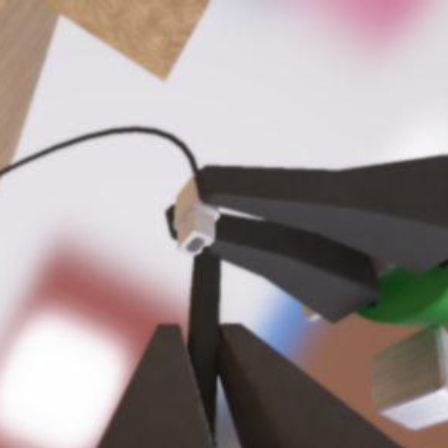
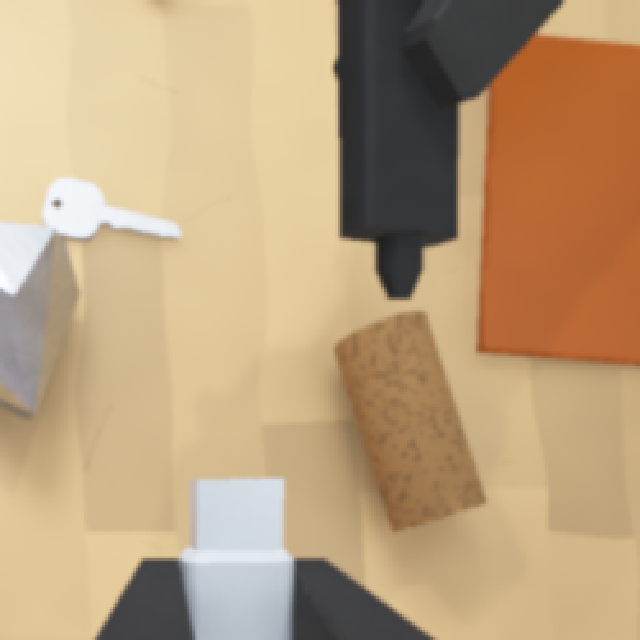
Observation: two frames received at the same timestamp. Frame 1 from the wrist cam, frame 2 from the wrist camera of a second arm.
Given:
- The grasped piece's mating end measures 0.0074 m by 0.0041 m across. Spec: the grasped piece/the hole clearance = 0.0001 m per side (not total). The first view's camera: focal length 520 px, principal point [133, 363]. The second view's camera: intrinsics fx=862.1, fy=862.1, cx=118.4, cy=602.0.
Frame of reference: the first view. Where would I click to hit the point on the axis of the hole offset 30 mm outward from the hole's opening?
[192, 325]

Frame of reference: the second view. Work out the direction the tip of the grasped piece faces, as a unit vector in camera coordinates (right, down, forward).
[0.05, 0.99, 0.15]

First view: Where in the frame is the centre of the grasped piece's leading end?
[206, 250]

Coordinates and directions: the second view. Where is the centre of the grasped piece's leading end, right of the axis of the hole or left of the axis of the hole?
Right

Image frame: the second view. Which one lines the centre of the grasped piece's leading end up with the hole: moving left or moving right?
Left

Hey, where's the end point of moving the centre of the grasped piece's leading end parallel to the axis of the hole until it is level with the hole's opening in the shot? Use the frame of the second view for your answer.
[393, 476]

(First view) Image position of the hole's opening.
[195, 245]

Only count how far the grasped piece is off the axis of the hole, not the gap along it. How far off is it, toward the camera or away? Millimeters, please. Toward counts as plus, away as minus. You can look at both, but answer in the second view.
-16.8 mm

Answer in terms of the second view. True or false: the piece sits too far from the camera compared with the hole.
True

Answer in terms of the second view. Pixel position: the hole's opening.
[235, 479]

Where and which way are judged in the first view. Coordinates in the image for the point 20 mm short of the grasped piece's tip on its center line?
[202, 319]

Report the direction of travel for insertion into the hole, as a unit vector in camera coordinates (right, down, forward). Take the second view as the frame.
[0.01, 0.99, 0.15]

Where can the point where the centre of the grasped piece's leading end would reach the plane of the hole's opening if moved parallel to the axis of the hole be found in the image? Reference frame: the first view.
[208, 179]

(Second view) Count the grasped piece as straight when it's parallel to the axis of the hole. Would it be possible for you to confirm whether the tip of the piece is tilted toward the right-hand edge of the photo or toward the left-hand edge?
It is tilted toward the right-hand edge.

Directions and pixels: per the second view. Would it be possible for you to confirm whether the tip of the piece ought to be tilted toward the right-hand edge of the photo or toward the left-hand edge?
It ought to be tilted toward the left-hand edge.

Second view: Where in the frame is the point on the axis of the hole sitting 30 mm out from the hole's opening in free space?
[237, 233]

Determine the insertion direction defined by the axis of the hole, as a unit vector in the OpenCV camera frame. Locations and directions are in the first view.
[0.09, -0.88, 0.46]

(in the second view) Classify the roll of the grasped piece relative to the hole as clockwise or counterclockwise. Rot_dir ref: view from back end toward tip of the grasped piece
Counterclockwise

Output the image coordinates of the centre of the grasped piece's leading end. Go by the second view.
[399, 298]
